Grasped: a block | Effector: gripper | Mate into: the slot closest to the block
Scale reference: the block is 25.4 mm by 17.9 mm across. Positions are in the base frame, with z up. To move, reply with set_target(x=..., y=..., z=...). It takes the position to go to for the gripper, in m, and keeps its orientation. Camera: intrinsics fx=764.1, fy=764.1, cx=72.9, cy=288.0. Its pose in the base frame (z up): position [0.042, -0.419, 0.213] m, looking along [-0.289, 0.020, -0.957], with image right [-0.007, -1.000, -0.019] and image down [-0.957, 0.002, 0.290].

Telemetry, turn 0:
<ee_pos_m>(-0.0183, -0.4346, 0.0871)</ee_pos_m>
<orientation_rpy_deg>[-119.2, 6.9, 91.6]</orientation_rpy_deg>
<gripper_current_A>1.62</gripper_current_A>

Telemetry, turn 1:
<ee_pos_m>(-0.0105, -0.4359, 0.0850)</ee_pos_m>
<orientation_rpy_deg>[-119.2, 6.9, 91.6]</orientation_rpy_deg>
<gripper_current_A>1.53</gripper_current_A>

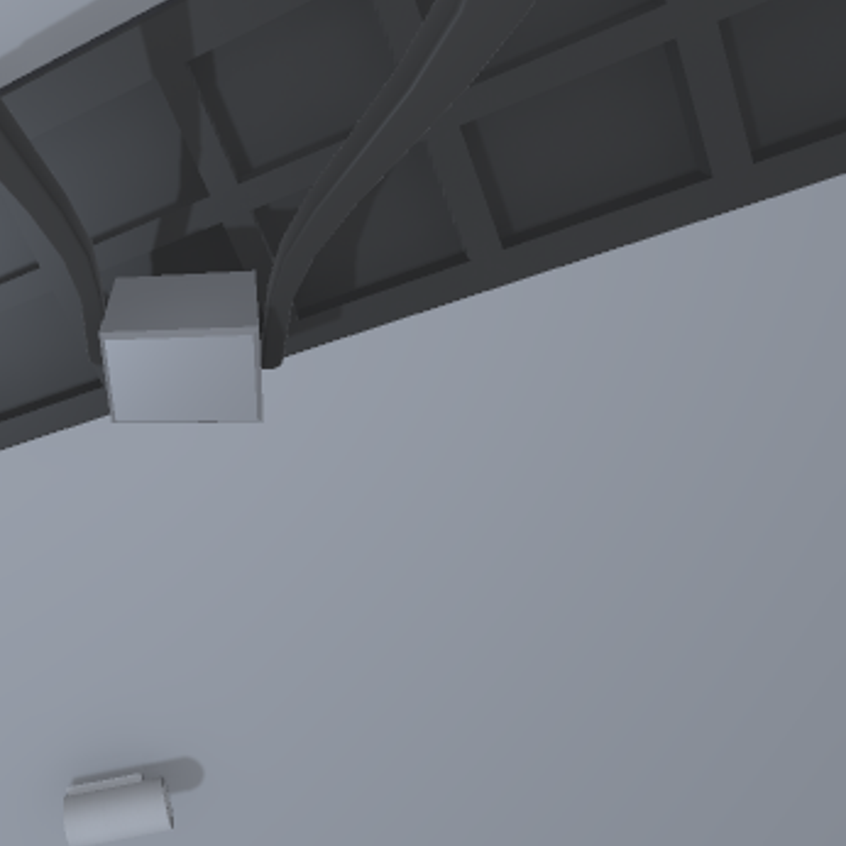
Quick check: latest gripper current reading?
1.53 A

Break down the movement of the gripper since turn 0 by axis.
(0.0078, -0.0013, -0.0021)
